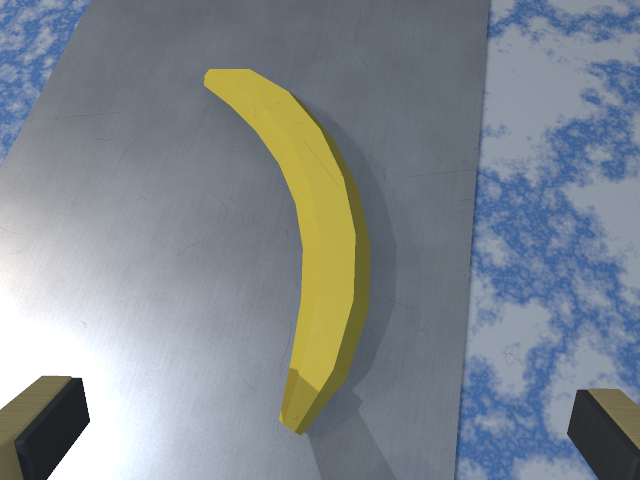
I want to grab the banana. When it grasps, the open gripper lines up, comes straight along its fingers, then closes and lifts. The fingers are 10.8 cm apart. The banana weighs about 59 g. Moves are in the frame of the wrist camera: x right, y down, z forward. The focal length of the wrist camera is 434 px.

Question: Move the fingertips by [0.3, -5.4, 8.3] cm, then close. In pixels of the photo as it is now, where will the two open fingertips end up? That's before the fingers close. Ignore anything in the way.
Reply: [202, 196] and [463, 200]

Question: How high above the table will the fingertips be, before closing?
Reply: 1.0 cm

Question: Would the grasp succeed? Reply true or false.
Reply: true
